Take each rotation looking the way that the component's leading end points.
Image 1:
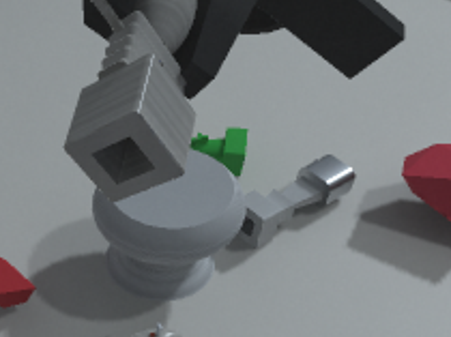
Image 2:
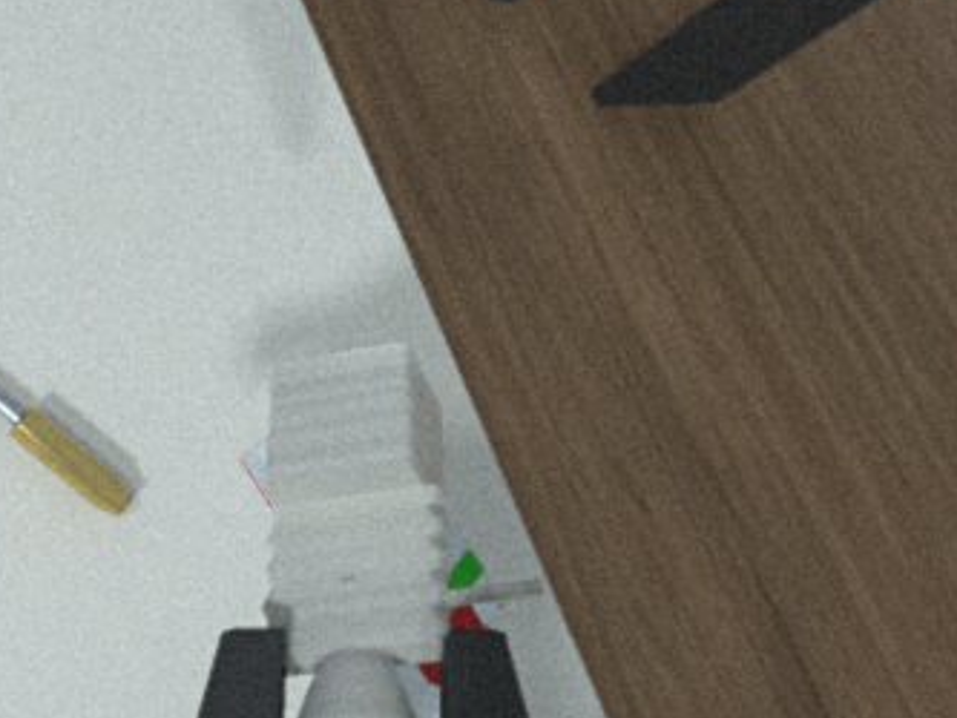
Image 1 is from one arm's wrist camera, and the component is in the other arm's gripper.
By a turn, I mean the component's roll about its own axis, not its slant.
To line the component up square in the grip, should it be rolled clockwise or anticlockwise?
clockwise
